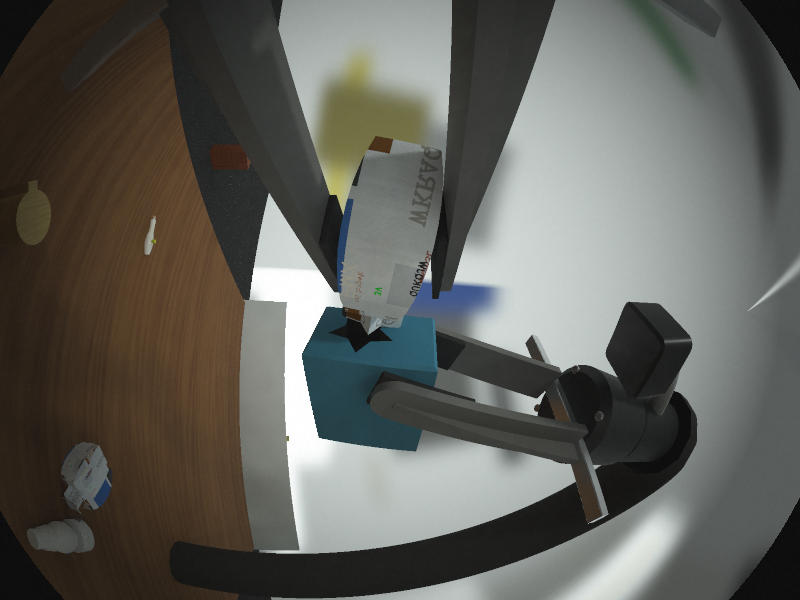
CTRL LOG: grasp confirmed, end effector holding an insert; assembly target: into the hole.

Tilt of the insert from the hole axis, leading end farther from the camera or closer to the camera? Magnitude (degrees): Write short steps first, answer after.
If it were straight, the insert would be seen about 55° from end-on
It's seen about 54° from end-on
Its back end leans 55 - 54 = 1° closer to the camera, so its leading end points farther from the camera
Answer: Farther, 1°

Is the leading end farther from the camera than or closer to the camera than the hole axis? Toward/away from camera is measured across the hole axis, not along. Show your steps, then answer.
Leading end at (372, 316), hole at (361, 330)
Gap along the axis ≈ 1.6 mm
Pushed straight in, it lands at (371, 320)
Its miss has a component of 10.8 px farther from the camera
Scale that way ≈ 1.5 px/mm
Offset = 10.8 / 1.5 = 7.2 mm
Answer: Farther

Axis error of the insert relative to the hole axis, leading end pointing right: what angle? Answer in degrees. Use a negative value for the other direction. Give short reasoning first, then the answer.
Leading end at (372, 316)
50 mm back along its center line: (398, 193)
If it were straight, that would be at (379, 190)
The difference has a component of 19.2 px right
At about 3.06 px/mm, that's 19.2 / 3.06 = 6.3 mm
Its back end leans asin(6.3 / 50) = 7° that way, so its leading end points left
Answer: -7
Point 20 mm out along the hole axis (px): (362, 284)
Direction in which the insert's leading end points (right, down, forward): [-0.21, 0.84, 0.50]
